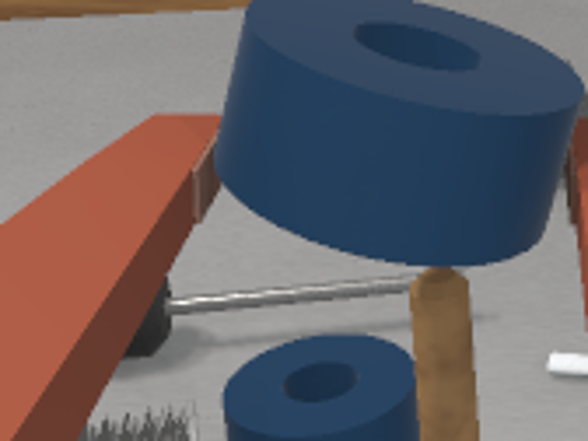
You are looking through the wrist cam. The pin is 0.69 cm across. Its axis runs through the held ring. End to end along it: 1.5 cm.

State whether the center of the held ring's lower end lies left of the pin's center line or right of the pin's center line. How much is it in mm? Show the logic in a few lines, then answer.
Leading end at [382, 185], pin at [438, 274]
Gap along the axis ≈ 15.6 mm
Pushed straight on, it lands at [394, 325]
Its miss has a component of 47.4 px left
Scale that way ≈ 9.24 px/mm
Offset = 47.4 / 9.24 = 5.1 mm
So: Left, 5.1 mm
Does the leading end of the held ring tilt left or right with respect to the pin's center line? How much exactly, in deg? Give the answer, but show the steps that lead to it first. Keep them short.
Leading end at [382, 185]
10 mm back along its center line: [405, 94]
If it were straight, that would be at [375, 92]
The difference has a component of 30.4 px right
At about 10.01 px/mm, that's 30.4 / 10.01 = 3.0 mm
Its top leans asin(3.0 / 10) = 17° that way, so its leading end points left
So: Left, 17°
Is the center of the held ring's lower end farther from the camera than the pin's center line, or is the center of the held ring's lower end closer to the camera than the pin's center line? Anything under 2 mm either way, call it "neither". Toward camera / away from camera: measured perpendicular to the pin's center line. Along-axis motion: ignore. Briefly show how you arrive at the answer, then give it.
Leading end at [382, 185], pin at [438, 274]
Gap along the axis ≈ 15.6 mm
Pushed straight on, it lands at [394, 325]
Its miss has a component of 45.5 px closer to the camera
Scale that way ≈ 4.26 px/mm
Offset = 45.5 / 4.26 = 10.7 mm
So: Closer
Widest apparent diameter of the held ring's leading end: 340 px
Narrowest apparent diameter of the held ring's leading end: 134 px
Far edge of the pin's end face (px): [437, 267]
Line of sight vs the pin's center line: 64°
